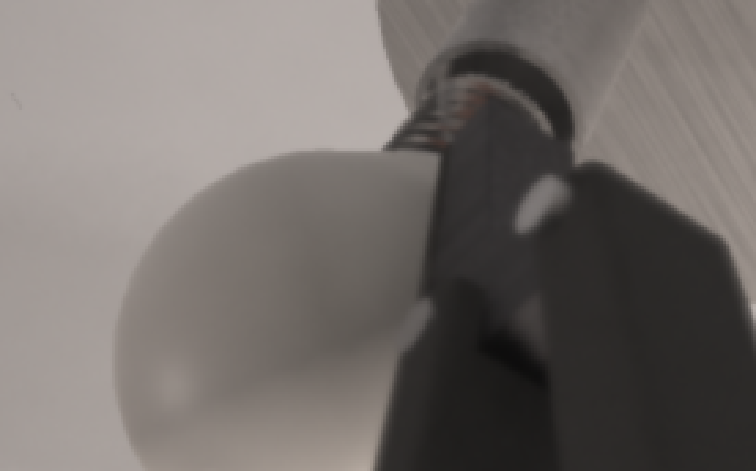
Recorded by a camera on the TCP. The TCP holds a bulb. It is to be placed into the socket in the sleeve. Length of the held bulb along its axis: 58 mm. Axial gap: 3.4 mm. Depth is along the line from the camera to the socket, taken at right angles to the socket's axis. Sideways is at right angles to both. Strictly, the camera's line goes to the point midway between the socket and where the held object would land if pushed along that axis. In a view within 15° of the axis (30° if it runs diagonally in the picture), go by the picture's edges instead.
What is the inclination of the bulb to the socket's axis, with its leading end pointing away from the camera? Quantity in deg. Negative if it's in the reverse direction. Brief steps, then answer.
Leading end at (489, 135)
50 mm back along its center line: (271, 432)
If it were straight, that would be at (318, 432)
The difference has a component of 24.5 px farther from the camera
At about 7.73 px/mm, that's 24.5 / 7.73 = 3.2 mm
Its tail end leans asin(3.2 / 50) = 4° that way, so its leading end points closer to the camera
Answer: -4

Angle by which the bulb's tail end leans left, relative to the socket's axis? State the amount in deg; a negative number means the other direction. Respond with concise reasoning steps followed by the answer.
Leading end at (489, 135)
50 mm back along its center line: (271, 432)
If it were straight, that would be at (318, 432)
The difference has a component of 41.4 px left
At about 11.54 px/mm, that's 41.4 / 11.54 = 3.6 mm
Its tail end leans asin(3.6 / 50) = 4° that way, so its leading end points right
Answer: +4

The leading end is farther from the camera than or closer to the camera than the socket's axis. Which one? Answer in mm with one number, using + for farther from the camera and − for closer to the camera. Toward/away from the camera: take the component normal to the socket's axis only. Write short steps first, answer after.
Leading end at (489, 135), socket at (499, 119)
Gap along the axis ≈ 3.4 mm
Pushed straight in, it lands at (497, 120)
Its miss has a component of 2.3 px farther from the camera
Scale that way ≈ 7.13 px/mm
Offset = 2.3 / 7.13 = 0.3 mm
Answer: +0.3

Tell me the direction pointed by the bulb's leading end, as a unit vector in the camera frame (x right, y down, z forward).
[0.31, -0.55, 0.77]
